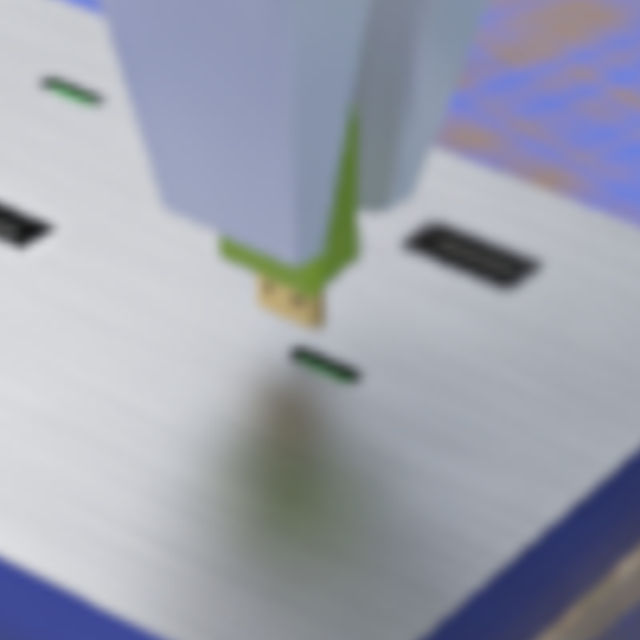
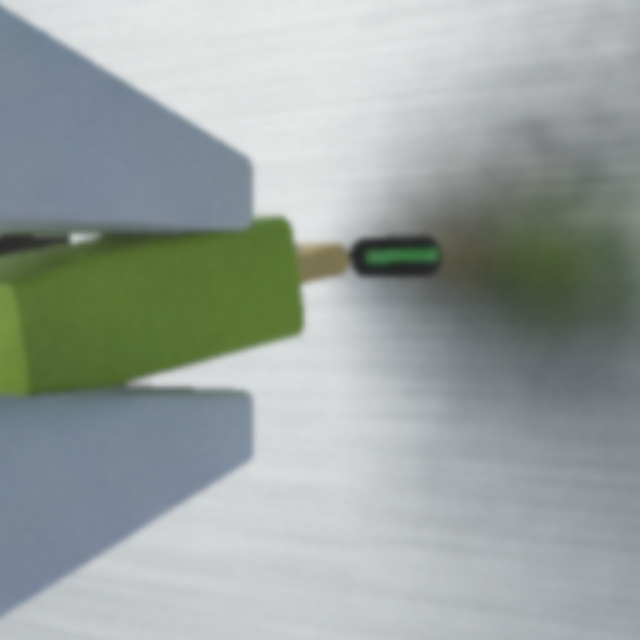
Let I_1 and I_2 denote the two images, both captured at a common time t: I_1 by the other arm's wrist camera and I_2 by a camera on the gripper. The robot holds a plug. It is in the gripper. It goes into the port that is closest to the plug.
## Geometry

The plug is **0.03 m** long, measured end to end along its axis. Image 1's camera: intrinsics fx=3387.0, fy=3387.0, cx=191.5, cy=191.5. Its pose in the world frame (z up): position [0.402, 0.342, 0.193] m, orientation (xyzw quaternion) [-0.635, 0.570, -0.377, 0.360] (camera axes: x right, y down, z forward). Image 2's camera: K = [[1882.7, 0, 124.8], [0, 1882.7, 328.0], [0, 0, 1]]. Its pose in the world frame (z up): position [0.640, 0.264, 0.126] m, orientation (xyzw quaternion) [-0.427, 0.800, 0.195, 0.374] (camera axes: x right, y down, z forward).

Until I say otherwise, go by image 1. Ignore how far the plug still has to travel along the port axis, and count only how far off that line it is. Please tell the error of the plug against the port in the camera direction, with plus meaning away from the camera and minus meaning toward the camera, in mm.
+2.8 mm

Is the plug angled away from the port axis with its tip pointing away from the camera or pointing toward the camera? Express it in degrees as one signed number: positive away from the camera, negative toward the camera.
4

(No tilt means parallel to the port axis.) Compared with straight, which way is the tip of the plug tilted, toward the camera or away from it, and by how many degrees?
Away from the camera, 4°

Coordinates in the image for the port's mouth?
x=324, y=365

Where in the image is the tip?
x=291, y=314

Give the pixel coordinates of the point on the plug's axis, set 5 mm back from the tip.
x=289, y=274

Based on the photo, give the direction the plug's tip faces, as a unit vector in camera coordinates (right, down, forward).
[0.05, 0.81, 0.59]

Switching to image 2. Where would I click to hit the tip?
x=309, y=259

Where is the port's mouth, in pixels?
x=394, y=256

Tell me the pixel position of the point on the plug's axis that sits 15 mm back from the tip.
x=155, y=296

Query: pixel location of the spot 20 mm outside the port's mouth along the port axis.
x=188, y=279

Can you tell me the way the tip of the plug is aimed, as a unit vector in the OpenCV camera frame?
[0.75, -0.19, 0.63]

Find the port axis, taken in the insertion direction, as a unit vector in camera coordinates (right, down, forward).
[0.76, -0.10, 0.64]

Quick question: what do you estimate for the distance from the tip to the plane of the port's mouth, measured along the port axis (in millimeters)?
4.1

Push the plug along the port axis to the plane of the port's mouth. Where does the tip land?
x=348, y=255

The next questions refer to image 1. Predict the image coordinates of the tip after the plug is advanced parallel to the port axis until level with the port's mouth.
x=290, y=348

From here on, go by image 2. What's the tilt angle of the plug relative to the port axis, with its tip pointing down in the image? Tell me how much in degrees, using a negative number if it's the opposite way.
-5

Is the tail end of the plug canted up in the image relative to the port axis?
No

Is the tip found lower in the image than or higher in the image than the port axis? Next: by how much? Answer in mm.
0.5 mm higher

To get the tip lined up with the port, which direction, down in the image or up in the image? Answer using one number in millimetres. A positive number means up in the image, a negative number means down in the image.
-0.5
